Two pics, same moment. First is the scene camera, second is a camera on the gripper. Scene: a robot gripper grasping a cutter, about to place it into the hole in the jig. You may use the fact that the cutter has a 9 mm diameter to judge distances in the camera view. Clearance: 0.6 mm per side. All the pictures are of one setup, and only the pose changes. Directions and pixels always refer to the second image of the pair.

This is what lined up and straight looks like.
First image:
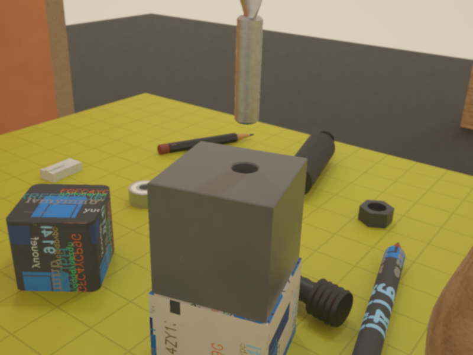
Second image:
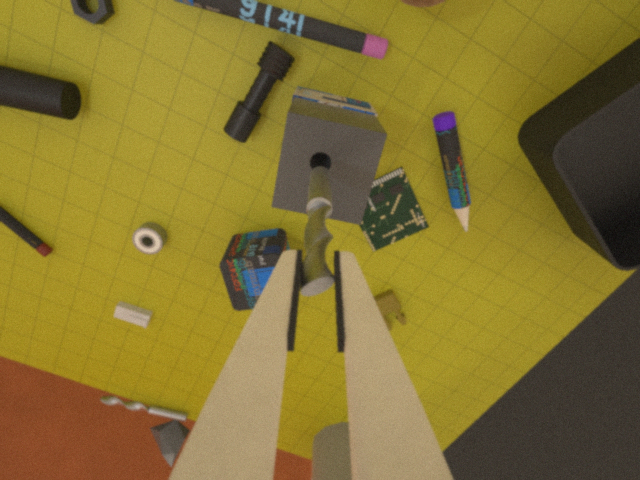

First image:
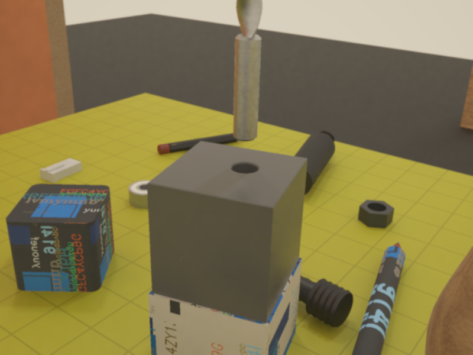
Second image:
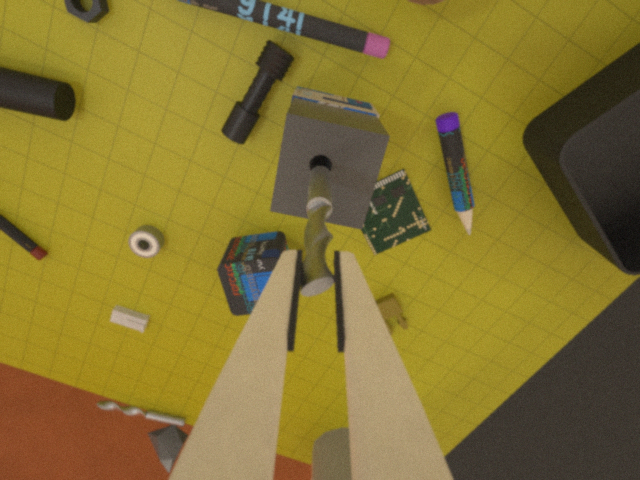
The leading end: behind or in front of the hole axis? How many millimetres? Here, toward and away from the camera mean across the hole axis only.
0.3 mm behind
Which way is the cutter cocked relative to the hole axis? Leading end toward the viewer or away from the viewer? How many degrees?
0°
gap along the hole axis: 11.9 mm

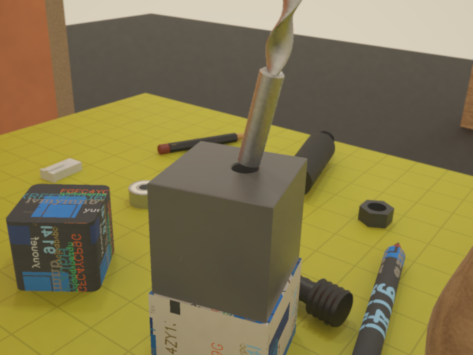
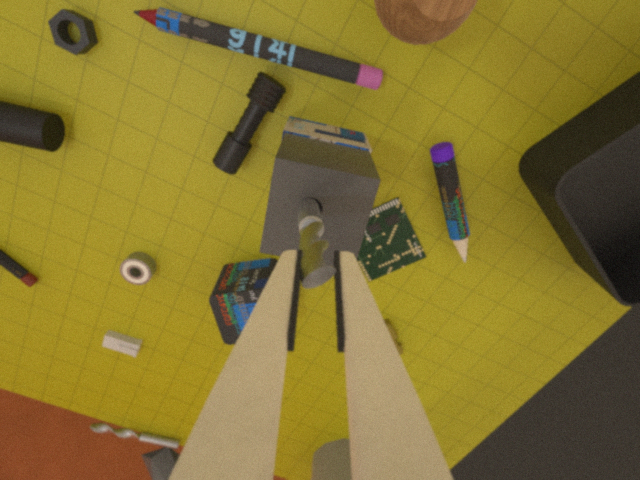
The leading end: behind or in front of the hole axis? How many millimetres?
1.2 mm in front
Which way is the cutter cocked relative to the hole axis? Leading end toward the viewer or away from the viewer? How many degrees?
12° away
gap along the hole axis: 1.4 mm

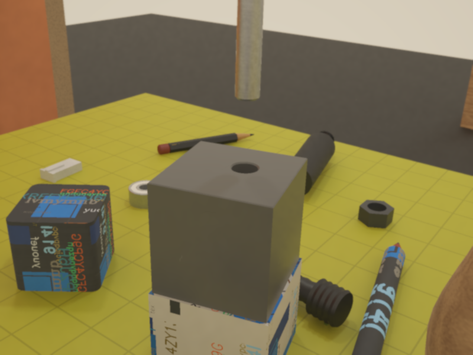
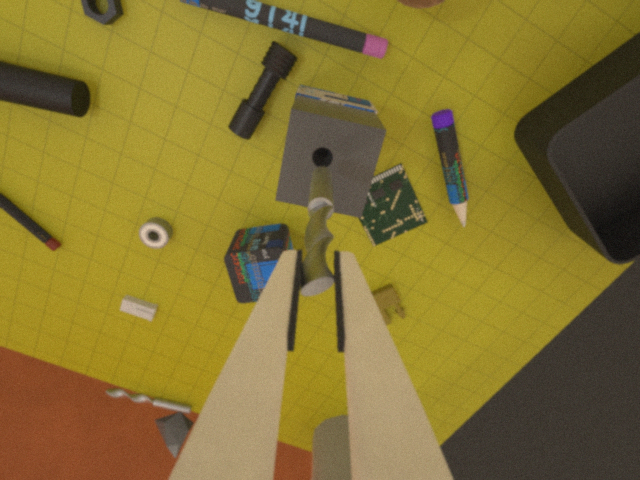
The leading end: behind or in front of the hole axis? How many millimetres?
0.0 mm
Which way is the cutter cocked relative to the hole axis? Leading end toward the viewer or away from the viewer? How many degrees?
0°
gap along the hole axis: 27.2 mm
